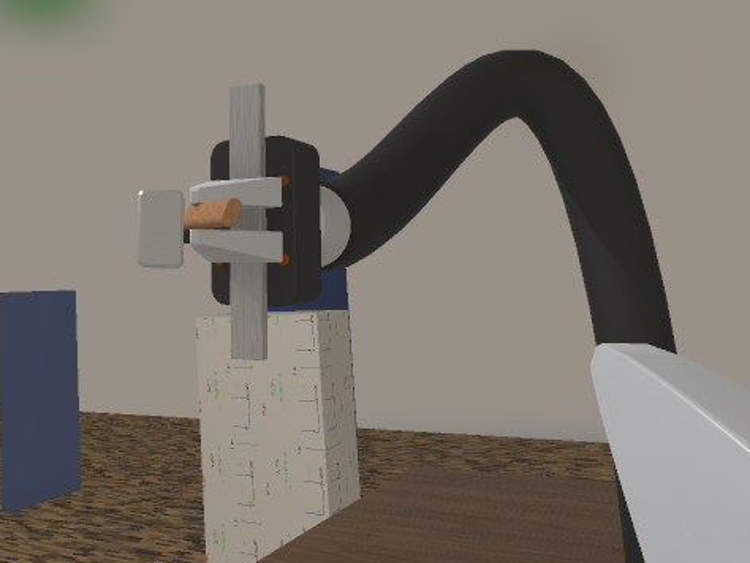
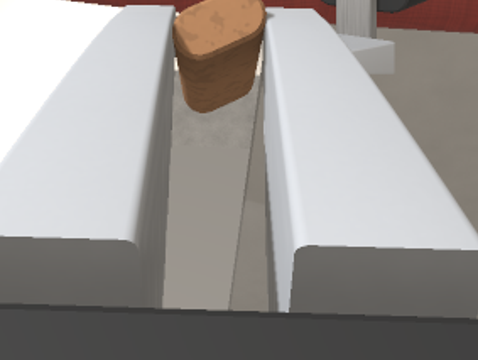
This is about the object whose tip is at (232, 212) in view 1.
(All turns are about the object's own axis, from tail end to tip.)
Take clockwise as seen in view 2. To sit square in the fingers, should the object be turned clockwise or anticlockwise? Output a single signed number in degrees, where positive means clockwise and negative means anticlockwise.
25
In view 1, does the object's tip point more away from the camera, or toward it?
Toward
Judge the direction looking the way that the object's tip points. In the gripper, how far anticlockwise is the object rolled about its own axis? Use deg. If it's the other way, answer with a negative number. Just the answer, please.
25
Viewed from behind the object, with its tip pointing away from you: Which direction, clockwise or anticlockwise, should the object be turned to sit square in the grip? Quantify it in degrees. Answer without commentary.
Clockwise, 25°
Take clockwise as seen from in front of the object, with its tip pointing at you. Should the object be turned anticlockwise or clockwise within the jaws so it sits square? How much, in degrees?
Anticlockwise, 25°
